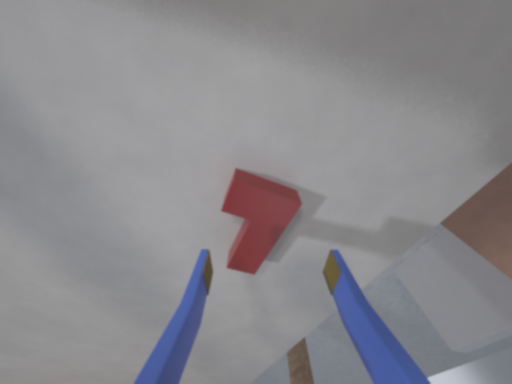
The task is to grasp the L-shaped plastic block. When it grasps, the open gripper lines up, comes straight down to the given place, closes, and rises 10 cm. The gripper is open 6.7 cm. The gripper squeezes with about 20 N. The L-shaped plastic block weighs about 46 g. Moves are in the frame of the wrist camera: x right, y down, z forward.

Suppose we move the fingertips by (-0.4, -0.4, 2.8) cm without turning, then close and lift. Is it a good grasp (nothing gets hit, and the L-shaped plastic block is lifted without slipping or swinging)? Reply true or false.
false
